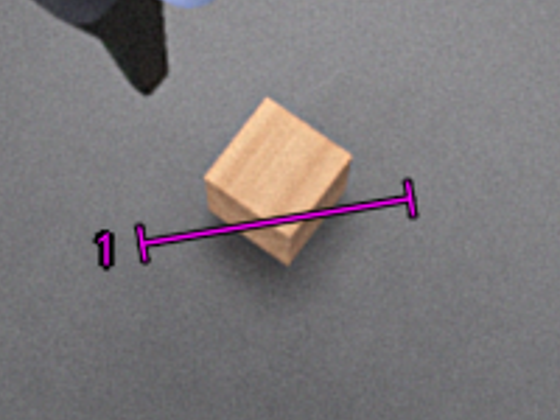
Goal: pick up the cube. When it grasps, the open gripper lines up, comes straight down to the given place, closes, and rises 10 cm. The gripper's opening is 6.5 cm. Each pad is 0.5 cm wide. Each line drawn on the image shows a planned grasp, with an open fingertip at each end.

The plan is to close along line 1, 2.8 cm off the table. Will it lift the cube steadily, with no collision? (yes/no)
no
